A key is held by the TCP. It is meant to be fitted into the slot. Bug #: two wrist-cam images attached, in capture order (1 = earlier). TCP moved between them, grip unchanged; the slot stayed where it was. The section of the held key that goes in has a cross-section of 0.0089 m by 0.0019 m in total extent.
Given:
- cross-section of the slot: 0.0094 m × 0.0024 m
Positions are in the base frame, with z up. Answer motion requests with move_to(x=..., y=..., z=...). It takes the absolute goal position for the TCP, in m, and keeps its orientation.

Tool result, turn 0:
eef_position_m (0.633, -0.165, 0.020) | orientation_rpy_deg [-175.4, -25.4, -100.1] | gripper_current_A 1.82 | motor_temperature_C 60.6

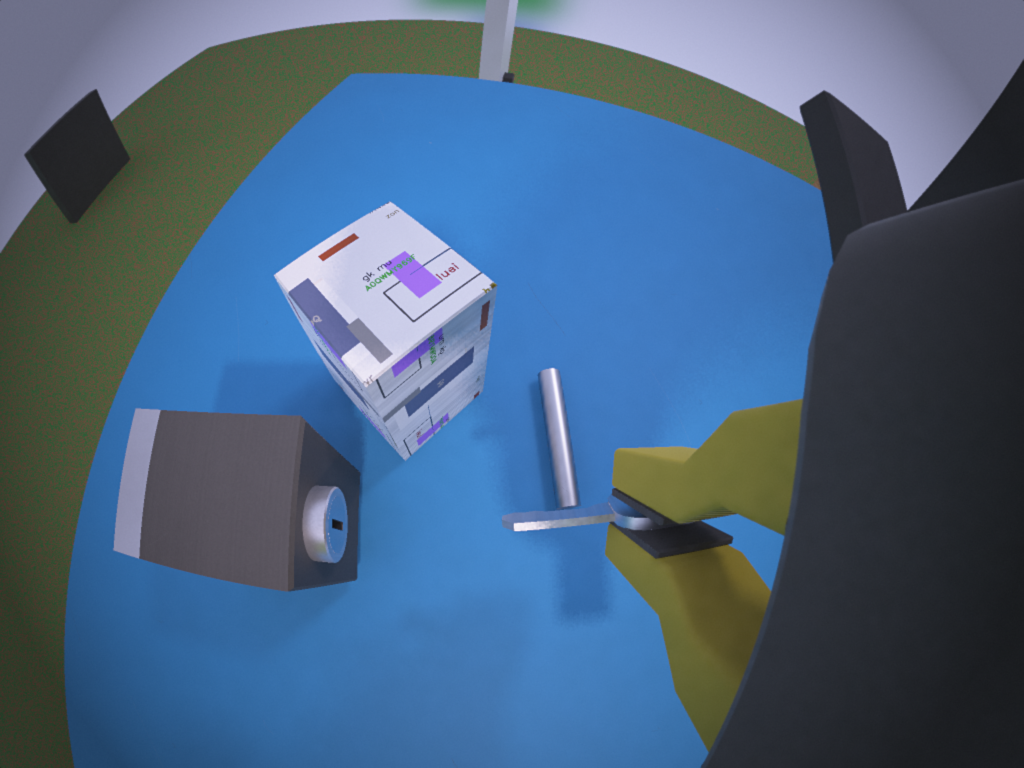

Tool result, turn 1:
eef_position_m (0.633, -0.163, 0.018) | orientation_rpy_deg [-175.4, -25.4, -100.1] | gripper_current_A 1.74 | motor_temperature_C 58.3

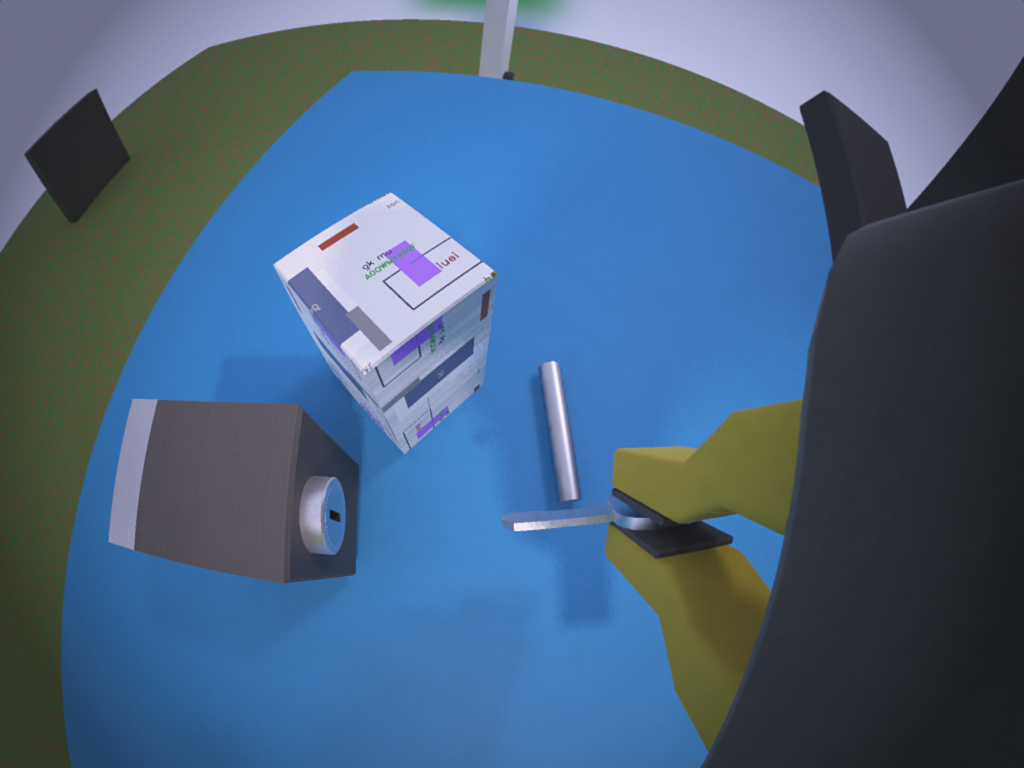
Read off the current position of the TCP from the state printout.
(0.633, -0.163, 0.018)
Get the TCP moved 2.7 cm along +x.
move_to(x=0.660, y=-0.163, z=0.018)
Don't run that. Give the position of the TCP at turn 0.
(0.633, -0.165, 0.020)
